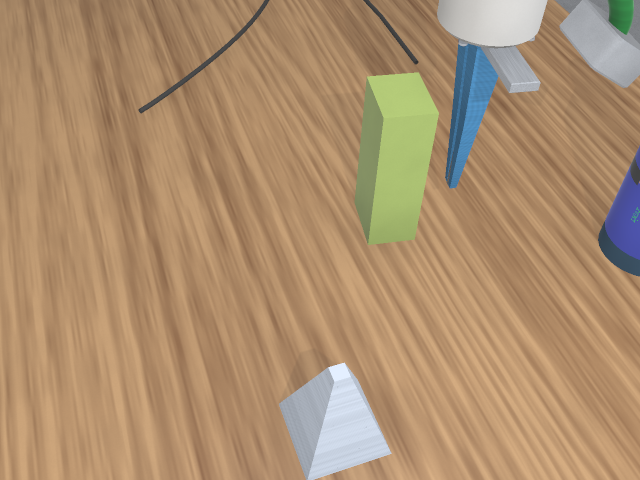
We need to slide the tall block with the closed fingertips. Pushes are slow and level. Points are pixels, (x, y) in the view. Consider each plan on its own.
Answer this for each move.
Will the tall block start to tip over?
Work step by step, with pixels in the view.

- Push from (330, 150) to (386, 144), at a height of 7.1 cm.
Center of mass: (392, 162)
The push is 7.1 cm up, and the edge of the base is 1.7 cm past the center of mass.
Tipping takes table friction over about 0.2, and most tables have more.
Answer: Yes.

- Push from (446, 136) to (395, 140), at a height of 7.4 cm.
Center of mass: (392, 162)
The push is 7.4 cm up, and the edge of the base is 1.7 cm past the center of mass.
Tipping takes table friction over about 0.2, and most tables have more.
Answer: Yes.
